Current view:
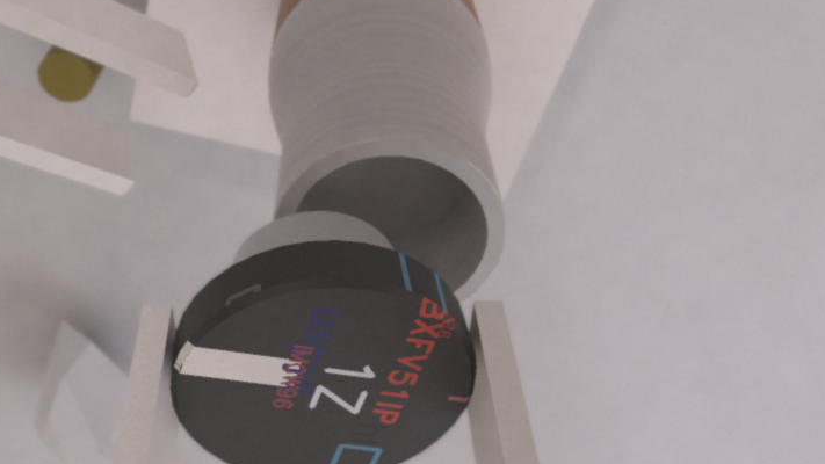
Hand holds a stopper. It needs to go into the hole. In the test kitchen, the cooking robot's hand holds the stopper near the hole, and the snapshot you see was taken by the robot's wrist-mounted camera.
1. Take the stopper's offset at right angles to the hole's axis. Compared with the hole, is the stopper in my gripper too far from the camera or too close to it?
It's too far from the camera.

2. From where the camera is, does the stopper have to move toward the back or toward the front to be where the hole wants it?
front
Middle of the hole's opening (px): (388, 239)
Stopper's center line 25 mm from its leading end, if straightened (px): (308, 384)
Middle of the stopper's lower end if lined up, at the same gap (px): (389, 251)
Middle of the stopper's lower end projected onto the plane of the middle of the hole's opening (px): (314, 264)
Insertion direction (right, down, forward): [0.03, -0.54, 0.84]

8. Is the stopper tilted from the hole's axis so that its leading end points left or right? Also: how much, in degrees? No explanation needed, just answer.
Left, 6°

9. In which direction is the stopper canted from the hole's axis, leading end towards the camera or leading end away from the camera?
Towards
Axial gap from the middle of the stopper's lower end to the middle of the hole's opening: 3 mm
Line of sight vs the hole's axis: 37°

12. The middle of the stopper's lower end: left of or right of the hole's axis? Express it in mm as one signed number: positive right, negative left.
-13

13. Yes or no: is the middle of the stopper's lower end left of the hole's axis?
Yes
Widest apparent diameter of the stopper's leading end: 168 px
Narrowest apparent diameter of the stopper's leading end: 122 px
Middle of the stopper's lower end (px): (314, 276)
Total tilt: 7°
